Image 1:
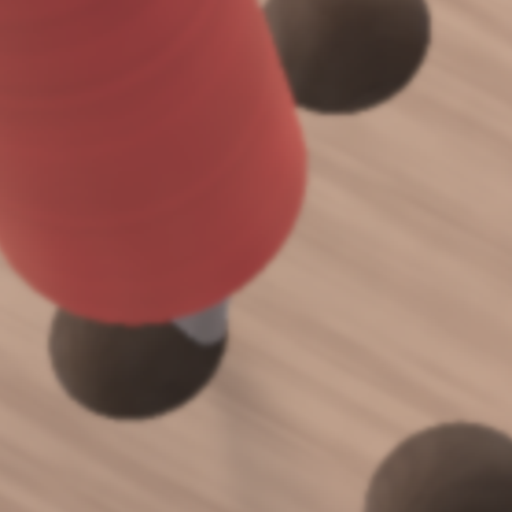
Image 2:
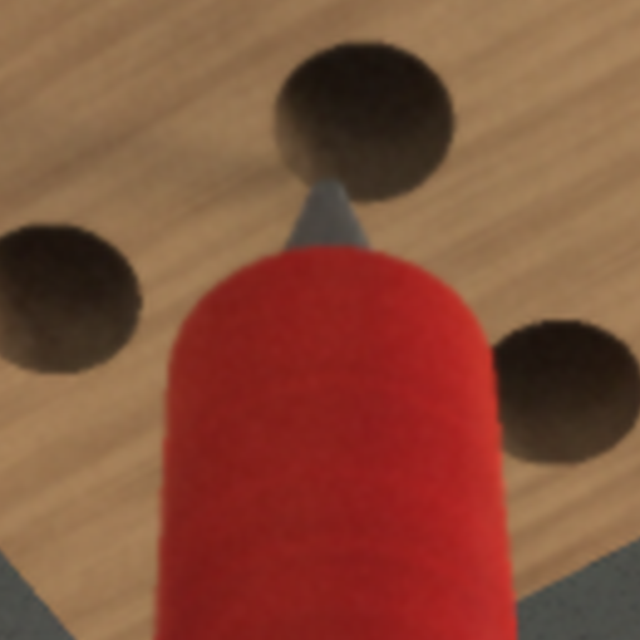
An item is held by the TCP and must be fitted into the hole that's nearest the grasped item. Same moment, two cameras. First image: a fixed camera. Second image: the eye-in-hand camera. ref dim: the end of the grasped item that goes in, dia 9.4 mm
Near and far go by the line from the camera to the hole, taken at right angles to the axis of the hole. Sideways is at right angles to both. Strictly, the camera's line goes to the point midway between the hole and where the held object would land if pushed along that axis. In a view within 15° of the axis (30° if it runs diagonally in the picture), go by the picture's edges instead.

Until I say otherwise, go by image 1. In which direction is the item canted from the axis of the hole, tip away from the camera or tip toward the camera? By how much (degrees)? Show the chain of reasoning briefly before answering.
If it were straight, the item would be seen about 27° from end-on
It's seen about 27° from end-on
Its tail end leans 27 - 27 = 0°
So: 0°

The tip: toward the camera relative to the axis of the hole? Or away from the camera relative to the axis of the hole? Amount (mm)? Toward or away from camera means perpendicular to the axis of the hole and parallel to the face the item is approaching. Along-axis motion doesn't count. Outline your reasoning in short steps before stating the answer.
Image 1: tip at (208, 327), hole at (138, 336)
Image 2: tip at (326, 193), hole at (363, 123)
Let g be the gap along the axis, d the offset away from image 1's camera, and s the offset to the right in image 1
s ≈ 3.4 mm
In image 1 it looks -1.5 mm out along the axis: 0.45 g + 0.89 d - 0.01 s = -1.5
In image 2 it looks -2.0 mm across the axis (right is positive): 1.0 d + 0.08 s = -2.0
Solving: g = 1.2 mm, d = -2.3 mm
So: 2.3 mm toward

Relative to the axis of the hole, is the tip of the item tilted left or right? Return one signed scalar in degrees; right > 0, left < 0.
-4

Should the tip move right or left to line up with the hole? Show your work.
Tip at (208, 327), hole at (138, 336)
Gap along the axis ≈ 1.2 mm
Pushed straight in, it lands at (214, 336)
Its miss has a component of 64.5 px right
Scale that way ≈ 18.78 px/mm
Offset = 64.5 / 18.78 = 3.4 mm
So: Left
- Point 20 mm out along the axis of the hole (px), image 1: (40, 179)
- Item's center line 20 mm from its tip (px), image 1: (136, 153)
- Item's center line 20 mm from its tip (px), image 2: (331, 412)
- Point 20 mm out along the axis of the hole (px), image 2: (364, 315)
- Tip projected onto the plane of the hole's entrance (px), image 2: (326, 182)

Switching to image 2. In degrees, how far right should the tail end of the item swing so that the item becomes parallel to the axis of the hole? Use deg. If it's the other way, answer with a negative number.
-1
